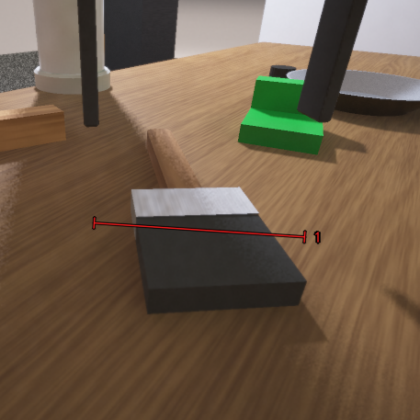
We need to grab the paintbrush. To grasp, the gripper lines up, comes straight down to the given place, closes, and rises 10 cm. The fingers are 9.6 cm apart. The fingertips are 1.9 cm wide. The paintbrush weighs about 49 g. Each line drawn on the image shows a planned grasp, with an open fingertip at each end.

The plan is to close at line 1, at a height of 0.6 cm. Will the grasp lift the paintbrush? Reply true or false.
true
